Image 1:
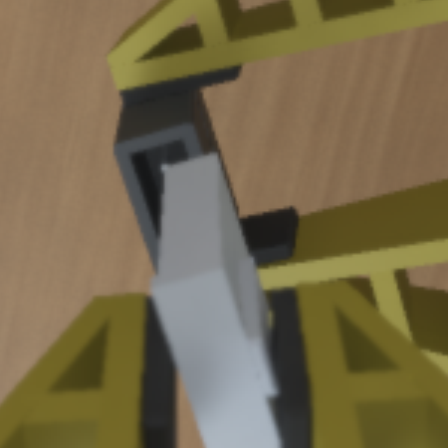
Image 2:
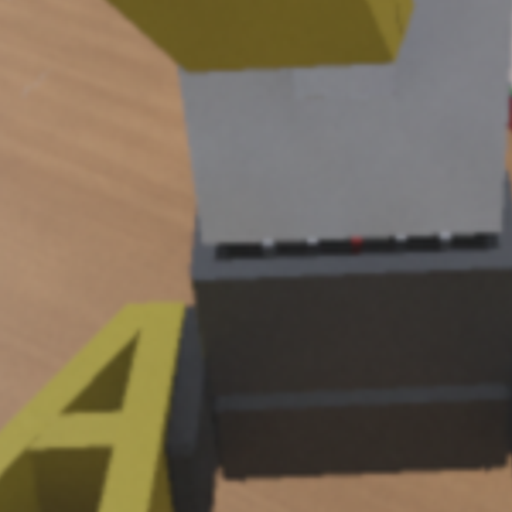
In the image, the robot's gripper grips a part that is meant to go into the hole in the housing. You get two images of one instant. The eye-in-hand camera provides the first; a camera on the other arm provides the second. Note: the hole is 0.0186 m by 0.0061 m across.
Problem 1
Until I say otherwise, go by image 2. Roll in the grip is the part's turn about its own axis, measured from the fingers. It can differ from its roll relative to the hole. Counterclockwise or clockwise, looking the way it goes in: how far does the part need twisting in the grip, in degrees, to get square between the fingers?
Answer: clockwise, 14 degrees
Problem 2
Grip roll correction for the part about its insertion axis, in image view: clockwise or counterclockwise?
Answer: clockwise
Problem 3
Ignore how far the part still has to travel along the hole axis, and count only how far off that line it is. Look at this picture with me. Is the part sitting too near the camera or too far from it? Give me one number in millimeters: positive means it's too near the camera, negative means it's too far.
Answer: +3.8 mm
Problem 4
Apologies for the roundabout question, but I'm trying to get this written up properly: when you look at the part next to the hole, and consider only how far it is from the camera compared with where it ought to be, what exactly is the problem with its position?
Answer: It's too close to the camera
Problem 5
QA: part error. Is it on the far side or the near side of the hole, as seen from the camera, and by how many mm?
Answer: Near side, 3.8 mm
